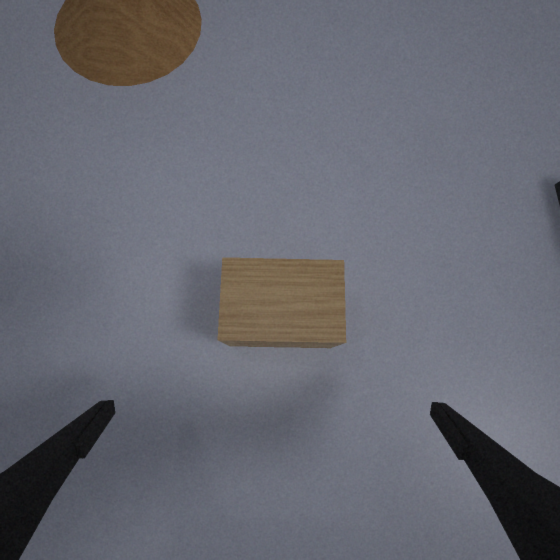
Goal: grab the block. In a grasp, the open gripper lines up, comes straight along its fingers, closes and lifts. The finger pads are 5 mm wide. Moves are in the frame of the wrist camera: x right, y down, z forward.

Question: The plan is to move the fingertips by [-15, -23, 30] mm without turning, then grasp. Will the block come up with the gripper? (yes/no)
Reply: yes

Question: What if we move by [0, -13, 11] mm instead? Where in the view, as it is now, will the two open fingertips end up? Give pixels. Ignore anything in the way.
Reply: [129, 359] and [417, 361]
